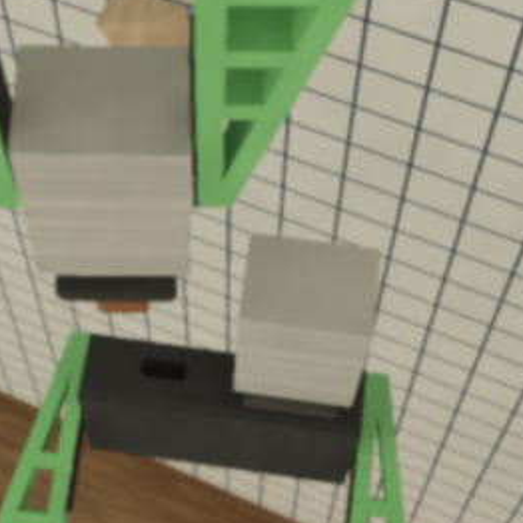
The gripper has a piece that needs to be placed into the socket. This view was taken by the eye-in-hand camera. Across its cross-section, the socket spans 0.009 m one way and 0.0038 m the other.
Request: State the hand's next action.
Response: Roll the piece 8 degrees clockwise, as seen from its tail end. Shift the piece 5.7 mm right and 4.6 mm away from the camera. Then guide it straight in.

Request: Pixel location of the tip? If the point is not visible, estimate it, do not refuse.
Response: (123, 304)

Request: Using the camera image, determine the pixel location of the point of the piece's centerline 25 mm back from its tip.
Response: (116, 235)

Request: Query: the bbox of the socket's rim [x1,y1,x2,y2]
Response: [140, 357, 187, 380]

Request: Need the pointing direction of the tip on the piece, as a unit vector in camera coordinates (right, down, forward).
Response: [-0.01, 0.50, 0.87]

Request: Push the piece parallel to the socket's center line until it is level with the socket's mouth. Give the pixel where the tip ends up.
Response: (136, 395)

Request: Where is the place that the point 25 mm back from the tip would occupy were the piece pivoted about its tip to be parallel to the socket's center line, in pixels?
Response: (113, 236)

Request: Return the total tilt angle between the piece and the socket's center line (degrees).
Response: 1
